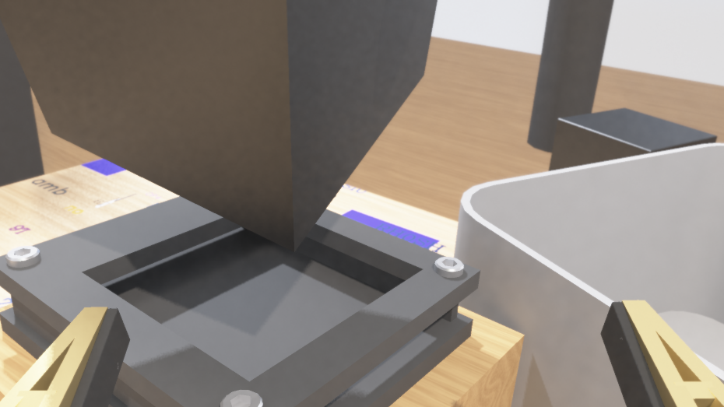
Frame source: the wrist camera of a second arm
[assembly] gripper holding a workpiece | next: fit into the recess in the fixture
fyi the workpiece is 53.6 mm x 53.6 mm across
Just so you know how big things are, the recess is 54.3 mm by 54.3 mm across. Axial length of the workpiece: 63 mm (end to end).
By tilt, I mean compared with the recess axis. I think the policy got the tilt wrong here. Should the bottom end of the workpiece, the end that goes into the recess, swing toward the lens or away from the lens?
toward

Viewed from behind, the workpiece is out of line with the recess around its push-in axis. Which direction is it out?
Counterclockwise

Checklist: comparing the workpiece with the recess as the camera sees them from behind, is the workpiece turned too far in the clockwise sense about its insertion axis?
No

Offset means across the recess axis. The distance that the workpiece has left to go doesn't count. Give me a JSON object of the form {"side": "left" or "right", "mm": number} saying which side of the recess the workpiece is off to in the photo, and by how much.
{"side": "left", "mm": 0.9}

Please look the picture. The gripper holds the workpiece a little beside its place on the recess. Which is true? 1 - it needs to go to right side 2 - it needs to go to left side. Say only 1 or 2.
1

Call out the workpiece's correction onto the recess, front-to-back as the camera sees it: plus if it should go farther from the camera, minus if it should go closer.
-0.8 mm

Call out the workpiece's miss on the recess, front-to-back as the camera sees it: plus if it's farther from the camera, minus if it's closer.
+0.8 mm

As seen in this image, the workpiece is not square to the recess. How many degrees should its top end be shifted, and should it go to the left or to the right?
3 degrees, to the right

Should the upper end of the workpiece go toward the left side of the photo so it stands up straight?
No
